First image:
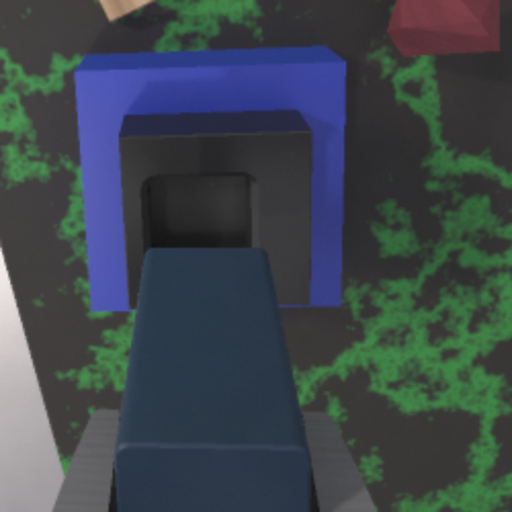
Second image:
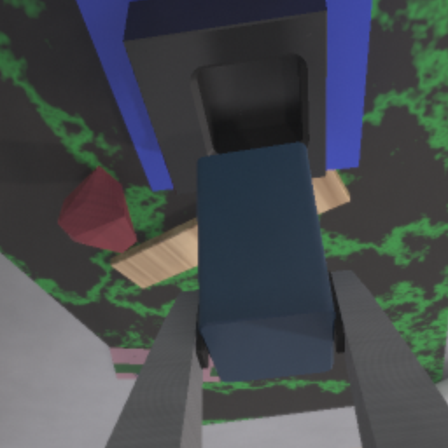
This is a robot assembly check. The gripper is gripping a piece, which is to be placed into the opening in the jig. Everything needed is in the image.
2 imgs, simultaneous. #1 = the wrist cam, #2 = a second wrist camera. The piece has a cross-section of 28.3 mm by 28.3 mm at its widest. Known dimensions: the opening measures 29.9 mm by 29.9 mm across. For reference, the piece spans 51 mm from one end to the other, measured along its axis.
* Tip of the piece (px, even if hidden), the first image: (207, 301)
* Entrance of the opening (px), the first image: (200, 227)
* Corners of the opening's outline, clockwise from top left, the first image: (146, 181), (251, 178), (253, 273), (151, 275)
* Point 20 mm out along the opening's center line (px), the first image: (204, 268)
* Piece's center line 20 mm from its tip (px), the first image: (208, 366)
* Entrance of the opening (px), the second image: (253, 114)
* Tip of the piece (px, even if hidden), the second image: (256, 191)
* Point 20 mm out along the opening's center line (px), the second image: (255, 159)
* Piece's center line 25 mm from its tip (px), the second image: (263, 262)
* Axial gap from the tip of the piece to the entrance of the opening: 32.9 mm
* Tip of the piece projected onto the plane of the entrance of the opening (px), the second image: (253, 113)
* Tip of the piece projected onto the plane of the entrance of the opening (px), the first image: (200, 228)
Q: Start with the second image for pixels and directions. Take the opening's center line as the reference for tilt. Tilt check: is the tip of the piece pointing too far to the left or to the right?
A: left
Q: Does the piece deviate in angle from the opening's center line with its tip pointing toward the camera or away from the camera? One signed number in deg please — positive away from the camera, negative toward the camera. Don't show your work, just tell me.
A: 1
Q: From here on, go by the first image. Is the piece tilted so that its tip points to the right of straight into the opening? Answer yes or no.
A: yes
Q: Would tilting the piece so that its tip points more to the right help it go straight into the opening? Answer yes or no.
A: no
